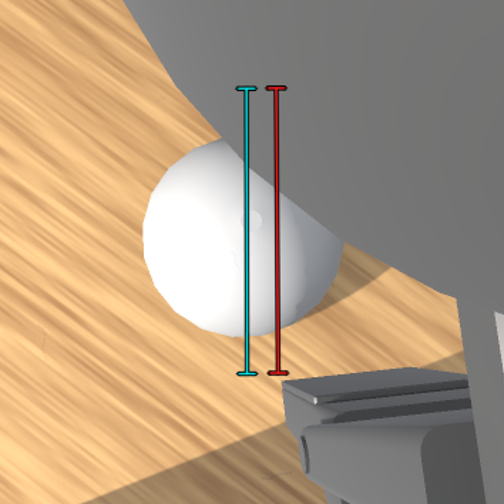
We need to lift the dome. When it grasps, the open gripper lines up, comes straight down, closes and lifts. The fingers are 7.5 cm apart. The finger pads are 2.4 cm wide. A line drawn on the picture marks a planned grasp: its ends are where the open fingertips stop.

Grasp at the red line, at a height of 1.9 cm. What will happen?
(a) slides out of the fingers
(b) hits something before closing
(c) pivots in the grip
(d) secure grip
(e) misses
a
